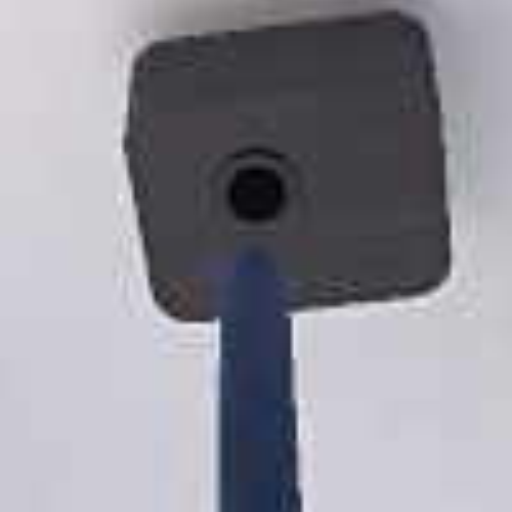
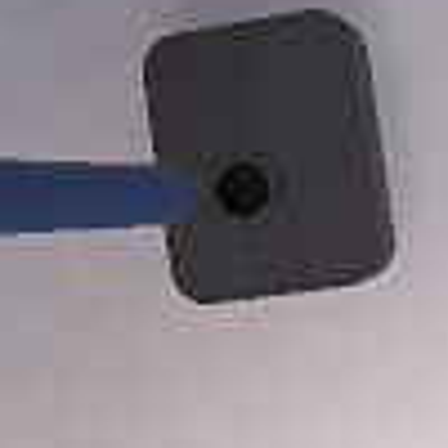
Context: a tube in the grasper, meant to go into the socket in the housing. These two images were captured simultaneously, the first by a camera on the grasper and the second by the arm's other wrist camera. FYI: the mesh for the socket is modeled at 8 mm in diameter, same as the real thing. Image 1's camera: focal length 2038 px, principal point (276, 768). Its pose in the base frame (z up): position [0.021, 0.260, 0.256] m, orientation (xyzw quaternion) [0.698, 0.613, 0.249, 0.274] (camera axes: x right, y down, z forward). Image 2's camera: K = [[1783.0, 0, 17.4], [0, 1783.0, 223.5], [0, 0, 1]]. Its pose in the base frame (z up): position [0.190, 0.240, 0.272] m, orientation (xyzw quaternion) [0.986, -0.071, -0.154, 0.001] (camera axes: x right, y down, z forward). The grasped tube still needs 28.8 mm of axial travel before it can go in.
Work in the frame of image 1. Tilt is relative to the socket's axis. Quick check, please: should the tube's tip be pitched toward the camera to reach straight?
Yes
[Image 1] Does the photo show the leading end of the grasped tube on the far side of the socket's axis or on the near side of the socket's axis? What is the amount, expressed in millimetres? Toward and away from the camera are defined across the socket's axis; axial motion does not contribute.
Near side, 4.9 mm
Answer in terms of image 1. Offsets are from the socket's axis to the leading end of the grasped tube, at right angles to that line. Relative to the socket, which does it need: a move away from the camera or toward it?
away
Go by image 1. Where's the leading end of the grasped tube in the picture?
(254, 277)
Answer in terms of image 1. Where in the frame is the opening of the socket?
(257, 194)
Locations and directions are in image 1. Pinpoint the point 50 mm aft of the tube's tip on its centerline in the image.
(259, 488)
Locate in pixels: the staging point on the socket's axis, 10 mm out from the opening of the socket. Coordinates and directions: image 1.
(257, 234)
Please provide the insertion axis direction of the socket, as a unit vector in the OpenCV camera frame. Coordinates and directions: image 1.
[-0.01, -0.69, 0.73]
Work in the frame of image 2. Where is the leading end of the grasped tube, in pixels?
(163, 195)
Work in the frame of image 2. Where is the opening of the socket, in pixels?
(242, 189)
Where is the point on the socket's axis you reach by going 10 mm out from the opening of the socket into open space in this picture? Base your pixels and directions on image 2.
(229, 189)
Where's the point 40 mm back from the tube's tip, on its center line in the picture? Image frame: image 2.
(34, 196)
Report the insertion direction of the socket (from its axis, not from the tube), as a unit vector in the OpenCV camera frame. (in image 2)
[0.30, -0.02, 0.95]
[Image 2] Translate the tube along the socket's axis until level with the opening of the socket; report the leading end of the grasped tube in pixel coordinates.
(208, 193)
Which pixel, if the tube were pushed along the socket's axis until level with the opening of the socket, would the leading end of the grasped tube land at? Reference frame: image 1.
(253, 158)
